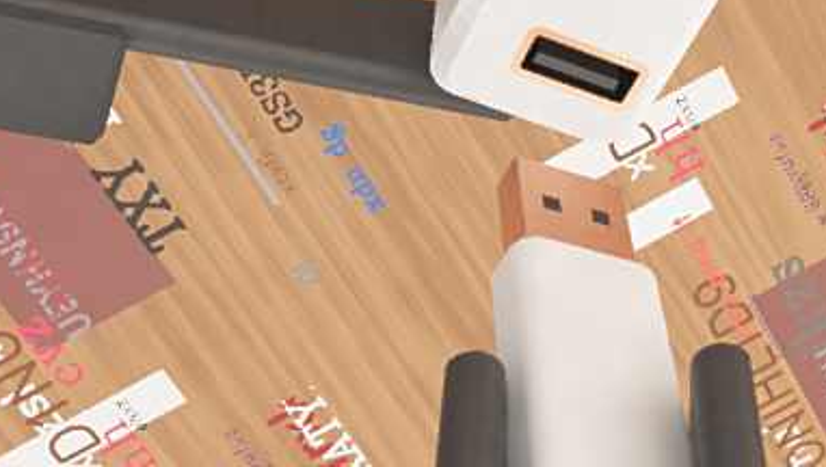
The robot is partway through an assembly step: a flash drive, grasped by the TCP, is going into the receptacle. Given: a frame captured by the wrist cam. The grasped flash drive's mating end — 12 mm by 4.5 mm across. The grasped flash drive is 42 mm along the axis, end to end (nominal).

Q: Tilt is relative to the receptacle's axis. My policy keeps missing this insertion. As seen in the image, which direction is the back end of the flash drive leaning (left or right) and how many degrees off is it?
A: Right, 5 degrees
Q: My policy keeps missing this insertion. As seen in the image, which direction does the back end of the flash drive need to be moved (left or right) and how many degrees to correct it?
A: Left, 5 degrees
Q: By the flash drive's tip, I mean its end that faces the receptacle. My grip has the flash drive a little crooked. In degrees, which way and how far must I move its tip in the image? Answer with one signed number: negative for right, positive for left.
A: -5°
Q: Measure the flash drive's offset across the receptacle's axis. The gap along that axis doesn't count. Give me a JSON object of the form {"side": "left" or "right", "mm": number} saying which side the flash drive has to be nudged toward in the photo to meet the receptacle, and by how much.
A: {"side": "right", "mm": 2.6}
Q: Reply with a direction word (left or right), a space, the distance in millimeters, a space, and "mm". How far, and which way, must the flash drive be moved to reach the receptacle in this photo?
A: right 2.6 mm
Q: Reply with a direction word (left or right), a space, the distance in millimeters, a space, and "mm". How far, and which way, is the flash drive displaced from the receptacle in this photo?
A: left 2.6 mm
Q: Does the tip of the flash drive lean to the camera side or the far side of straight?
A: It leans to the camera side, by 2°.
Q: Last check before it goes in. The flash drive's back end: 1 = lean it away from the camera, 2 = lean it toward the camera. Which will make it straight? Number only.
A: 2
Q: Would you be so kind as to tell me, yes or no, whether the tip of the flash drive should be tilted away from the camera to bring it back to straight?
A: Yes
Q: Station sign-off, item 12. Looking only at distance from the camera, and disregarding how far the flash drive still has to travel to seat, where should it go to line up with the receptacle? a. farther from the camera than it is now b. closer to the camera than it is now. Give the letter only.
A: b
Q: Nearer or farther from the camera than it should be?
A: farther
